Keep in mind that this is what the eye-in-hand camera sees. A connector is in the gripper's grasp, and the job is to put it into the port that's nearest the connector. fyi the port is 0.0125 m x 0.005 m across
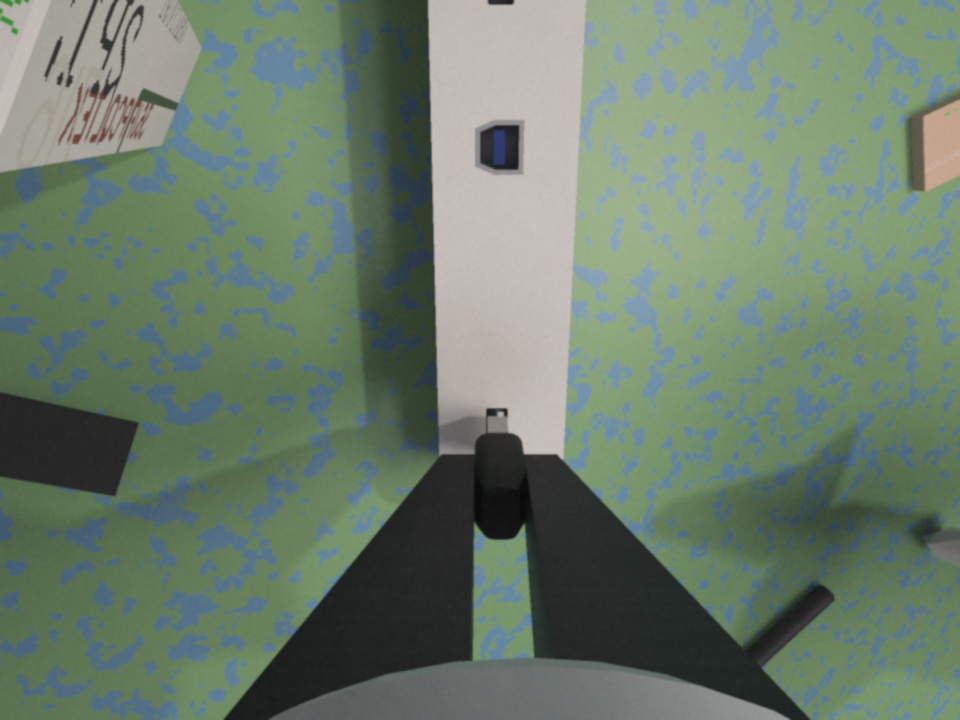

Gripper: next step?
It's lined up and straight, so slide it straight in.

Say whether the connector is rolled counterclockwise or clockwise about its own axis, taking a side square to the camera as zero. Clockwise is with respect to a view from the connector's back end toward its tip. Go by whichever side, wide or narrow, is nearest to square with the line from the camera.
Clockwise
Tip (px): [497, 440]
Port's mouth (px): [496, 432]
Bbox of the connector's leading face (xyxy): [487, 416, 507, 463]
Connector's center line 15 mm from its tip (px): [498, 473]
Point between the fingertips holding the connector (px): [498, 472]
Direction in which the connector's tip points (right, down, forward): [0.00, -0.34, 0.94]
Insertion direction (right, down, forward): [0.00, -0.34, 0.94]
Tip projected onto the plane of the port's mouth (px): [496, 433]
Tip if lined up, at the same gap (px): [497, 439]
